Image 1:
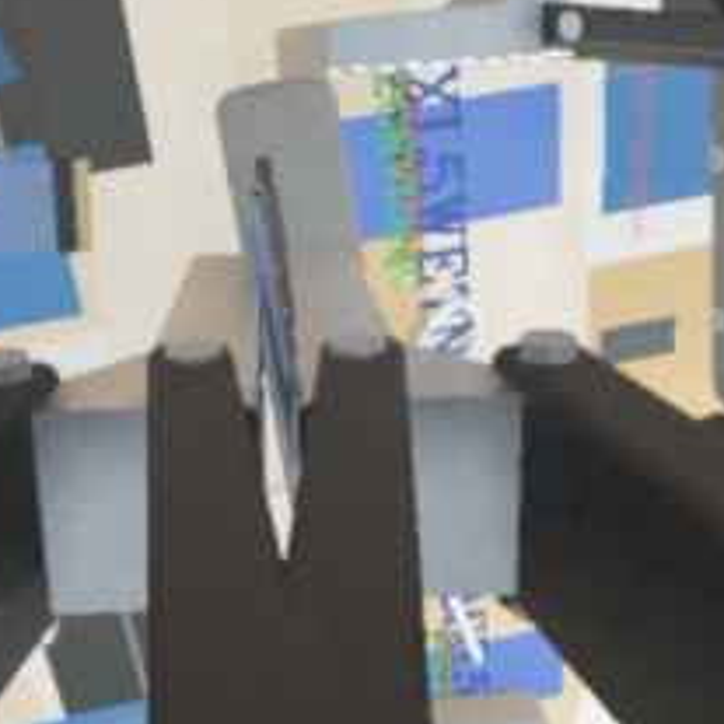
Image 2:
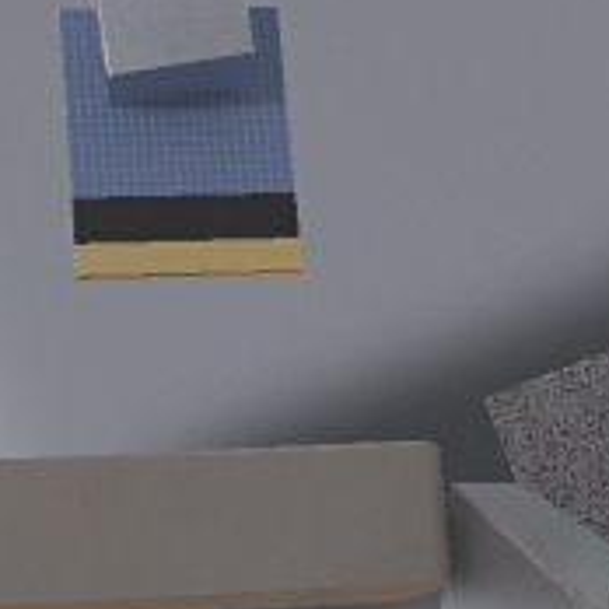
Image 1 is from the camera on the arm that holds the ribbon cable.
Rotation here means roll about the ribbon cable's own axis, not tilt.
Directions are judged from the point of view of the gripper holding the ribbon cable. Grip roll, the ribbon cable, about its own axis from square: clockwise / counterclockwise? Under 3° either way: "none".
Counterclockwise
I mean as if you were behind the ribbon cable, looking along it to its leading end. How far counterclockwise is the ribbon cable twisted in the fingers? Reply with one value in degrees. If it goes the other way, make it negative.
8
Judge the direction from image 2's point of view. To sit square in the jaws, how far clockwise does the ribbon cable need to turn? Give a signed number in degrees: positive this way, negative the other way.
-8
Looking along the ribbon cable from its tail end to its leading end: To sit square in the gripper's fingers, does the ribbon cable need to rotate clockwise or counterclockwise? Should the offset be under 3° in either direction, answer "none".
Clockwise
